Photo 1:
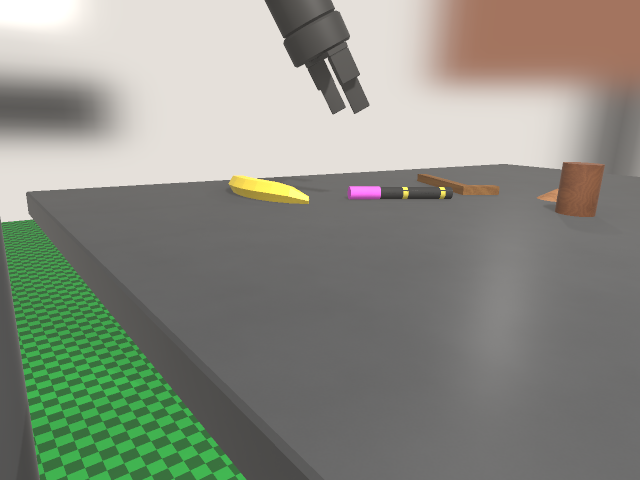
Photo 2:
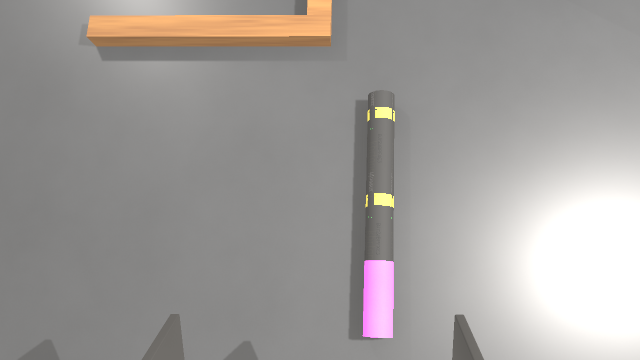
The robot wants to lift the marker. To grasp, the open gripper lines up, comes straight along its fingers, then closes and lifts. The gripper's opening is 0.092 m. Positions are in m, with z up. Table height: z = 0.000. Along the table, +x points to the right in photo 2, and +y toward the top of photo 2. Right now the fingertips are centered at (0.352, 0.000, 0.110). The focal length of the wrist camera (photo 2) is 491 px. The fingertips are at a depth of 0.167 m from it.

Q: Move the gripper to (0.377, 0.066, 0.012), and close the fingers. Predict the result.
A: It's held firmly, and lifts cleanly.

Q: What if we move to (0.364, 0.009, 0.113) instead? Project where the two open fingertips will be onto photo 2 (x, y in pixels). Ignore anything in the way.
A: (217, 314) and (489, 315)

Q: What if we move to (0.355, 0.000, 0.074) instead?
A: (217, 334) and (441, 335)

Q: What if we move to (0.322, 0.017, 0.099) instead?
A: (118, 291) and (362, 291)

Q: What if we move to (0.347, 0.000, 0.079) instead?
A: (197, 334) and (424, 336)

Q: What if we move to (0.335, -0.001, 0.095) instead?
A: (151, 339) and (396, 341)

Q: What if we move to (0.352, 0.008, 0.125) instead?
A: (170, 316) and (462, 317)
